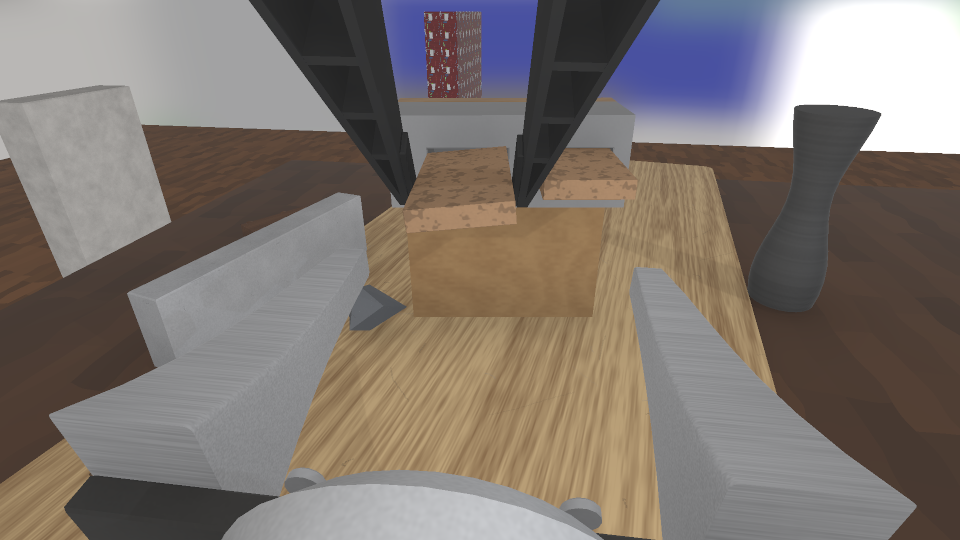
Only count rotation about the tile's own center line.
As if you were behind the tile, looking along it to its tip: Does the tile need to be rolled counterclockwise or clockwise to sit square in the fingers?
Clockwise

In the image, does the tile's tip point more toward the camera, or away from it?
Away

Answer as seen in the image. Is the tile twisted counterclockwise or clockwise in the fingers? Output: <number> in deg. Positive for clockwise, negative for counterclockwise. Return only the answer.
-6

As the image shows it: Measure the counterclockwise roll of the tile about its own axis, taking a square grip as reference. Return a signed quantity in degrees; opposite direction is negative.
6
